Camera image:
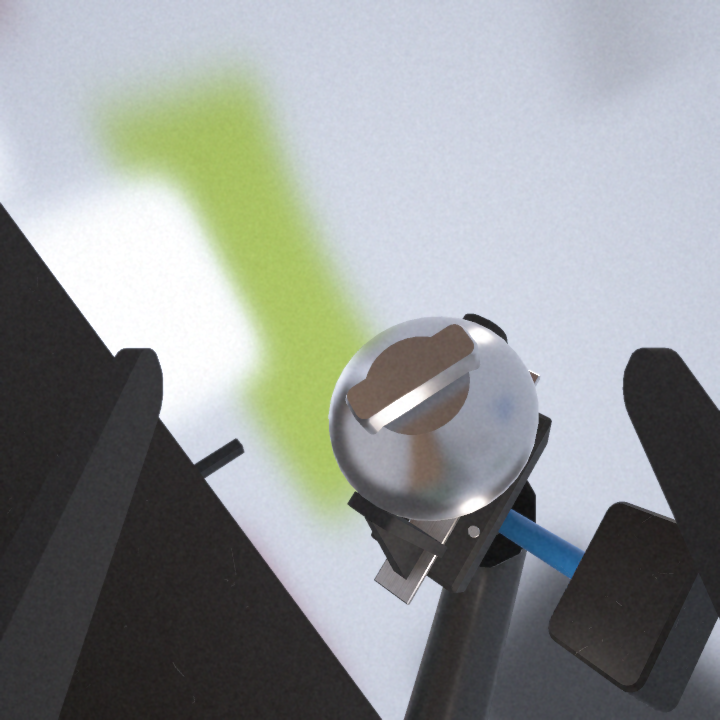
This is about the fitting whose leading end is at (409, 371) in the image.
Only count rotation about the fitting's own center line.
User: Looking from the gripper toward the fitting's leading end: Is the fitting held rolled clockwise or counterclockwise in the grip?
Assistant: Counterclockwise
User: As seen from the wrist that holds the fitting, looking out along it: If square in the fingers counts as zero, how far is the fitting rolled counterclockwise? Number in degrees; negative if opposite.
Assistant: 27
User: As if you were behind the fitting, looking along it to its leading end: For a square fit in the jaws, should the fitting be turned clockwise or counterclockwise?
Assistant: Clockwise
